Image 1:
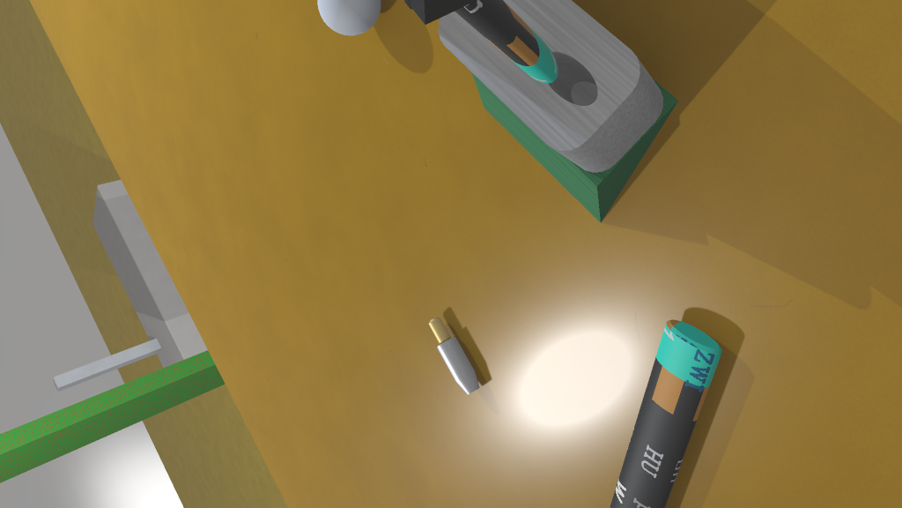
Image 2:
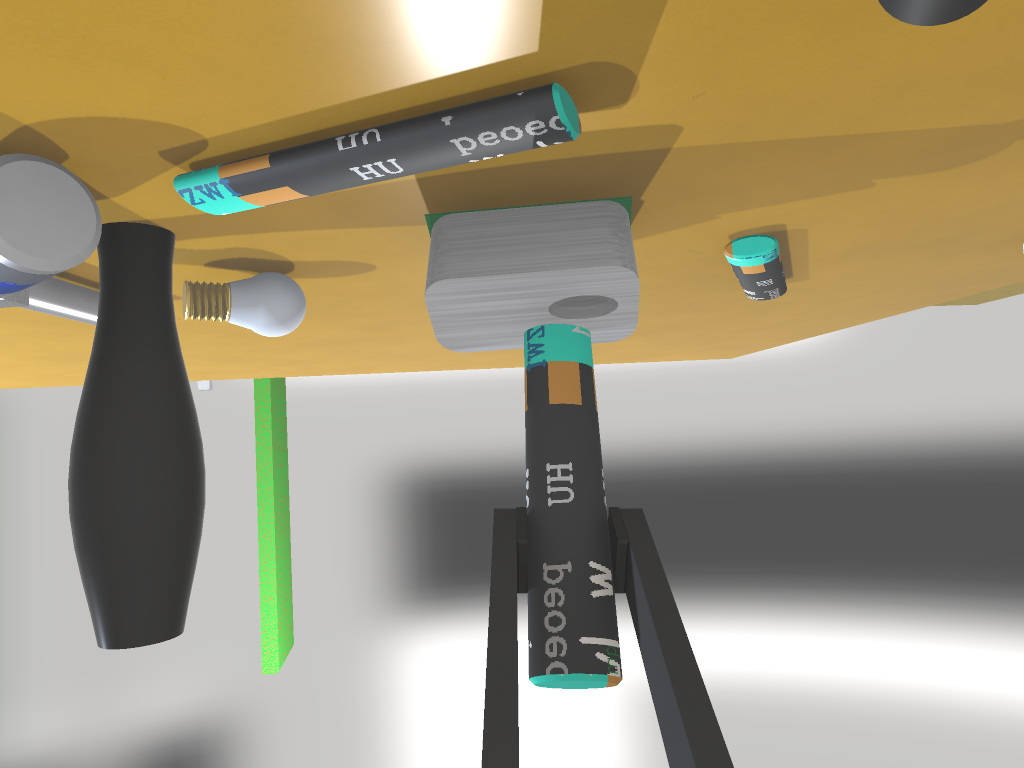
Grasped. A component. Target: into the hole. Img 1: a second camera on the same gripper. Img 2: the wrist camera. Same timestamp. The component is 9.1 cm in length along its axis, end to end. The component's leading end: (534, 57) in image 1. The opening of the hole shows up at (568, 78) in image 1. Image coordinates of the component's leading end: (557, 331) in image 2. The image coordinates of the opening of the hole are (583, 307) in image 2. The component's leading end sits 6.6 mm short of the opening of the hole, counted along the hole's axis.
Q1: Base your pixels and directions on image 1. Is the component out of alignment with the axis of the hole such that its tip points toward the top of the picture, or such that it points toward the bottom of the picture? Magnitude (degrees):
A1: 0°
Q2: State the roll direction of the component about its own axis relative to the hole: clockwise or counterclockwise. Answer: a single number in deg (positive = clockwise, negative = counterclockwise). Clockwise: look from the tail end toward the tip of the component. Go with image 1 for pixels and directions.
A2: 6
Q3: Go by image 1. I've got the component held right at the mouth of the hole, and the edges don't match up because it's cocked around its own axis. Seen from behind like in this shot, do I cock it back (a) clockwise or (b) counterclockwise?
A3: b
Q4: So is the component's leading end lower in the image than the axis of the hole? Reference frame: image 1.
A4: no
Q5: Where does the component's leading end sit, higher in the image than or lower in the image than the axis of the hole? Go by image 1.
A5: higher
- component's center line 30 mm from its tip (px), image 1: (483, 9)
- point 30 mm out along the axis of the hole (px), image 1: (523, 34)
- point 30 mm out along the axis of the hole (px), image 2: (590, 395)
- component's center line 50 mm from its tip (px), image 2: (565, 495)
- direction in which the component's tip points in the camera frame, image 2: [0.00, -0.79, 0.61]
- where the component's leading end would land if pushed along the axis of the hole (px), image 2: (556, 313)
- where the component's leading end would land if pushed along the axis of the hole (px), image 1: (544, 65)
